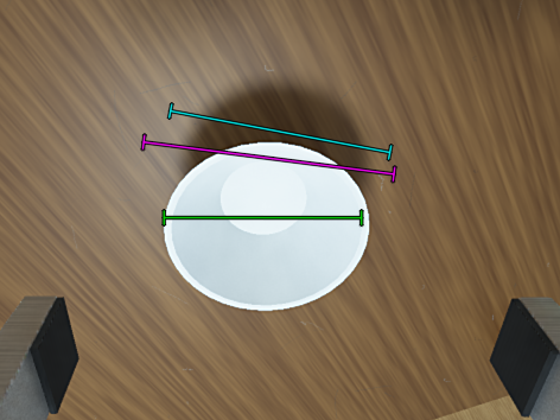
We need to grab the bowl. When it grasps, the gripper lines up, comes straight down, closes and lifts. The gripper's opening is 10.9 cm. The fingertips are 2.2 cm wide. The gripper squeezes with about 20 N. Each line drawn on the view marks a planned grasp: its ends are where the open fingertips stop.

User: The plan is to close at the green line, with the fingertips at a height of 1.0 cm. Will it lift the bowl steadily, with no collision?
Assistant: Yes
